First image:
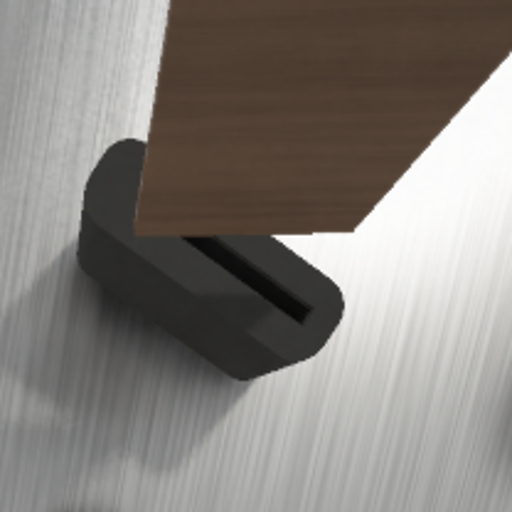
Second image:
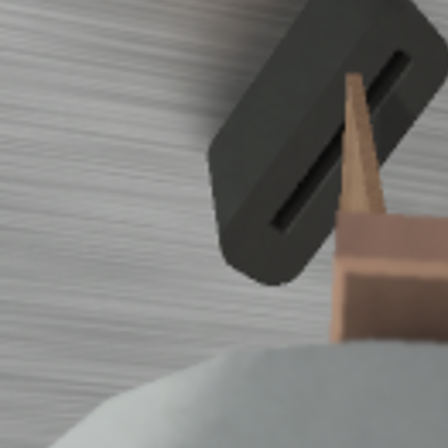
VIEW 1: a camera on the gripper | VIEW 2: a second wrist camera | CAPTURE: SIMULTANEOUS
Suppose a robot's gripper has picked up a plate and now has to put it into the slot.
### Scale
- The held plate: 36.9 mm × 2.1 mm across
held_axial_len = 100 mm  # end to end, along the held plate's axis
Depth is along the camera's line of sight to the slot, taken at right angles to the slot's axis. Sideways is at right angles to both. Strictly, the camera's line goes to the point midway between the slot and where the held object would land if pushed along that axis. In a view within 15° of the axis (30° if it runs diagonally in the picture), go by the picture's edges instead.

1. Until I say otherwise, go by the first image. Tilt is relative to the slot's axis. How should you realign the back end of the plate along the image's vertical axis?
Tilt it down
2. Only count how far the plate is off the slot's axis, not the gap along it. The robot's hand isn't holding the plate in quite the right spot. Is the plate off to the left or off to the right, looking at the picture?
It's off to the left.
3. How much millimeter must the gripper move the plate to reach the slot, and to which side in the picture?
1 mm to the right
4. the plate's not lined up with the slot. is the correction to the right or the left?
to the right
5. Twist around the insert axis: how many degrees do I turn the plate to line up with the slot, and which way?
34°, clockwise
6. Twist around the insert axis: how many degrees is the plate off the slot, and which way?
34°, counterclockwise
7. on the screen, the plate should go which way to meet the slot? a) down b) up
a
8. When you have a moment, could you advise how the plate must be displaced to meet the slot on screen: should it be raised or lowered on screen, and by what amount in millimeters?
Lowered, 1 mm
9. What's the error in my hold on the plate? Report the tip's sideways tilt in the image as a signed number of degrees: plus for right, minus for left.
2°
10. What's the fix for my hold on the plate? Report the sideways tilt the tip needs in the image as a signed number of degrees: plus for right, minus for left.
-2°
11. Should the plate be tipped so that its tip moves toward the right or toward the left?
Its tip should move toward the left.
